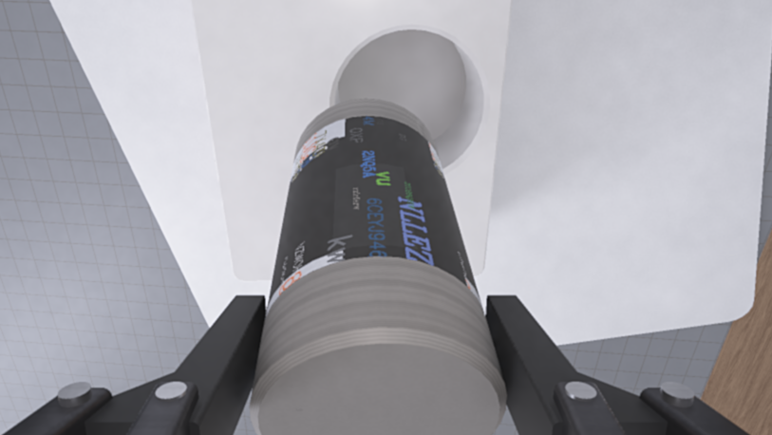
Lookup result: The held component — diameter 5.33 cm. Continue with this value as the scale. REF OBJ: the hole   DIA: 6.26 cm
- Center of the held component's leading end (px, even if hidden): (366, 163)
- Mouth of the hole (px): (409, 109)
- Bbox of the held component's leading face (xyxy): [300, 102, 431, 216]
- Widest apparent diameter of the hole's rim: 153 px
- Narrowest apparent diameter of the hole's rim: 147 px
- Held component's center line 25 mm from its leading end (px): (368, 200)
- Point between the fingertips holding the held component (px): (376, 322)
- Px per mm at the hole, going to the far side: 2.4
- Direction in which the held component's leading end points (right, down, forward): [-0.04, -0.58, 0.81]
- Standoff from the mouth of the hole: 27 mm
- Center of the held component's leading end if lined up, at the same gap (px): (416, 128)
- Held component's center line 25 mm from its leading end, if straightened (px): (366, 189)
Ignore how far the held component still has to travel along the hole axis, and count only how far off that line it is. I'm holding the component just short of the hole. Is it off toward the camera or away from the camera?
It's off away from the camera.
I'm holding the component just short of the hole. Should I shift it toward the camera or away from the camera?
I should shift it toward the camera.
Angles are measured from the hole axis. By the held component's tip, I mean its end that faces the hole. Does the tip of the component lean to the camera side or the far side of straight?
It leans to the camera side, by 9°.
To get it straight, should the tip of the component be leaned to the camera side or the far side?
Lean it 9° to the far side.
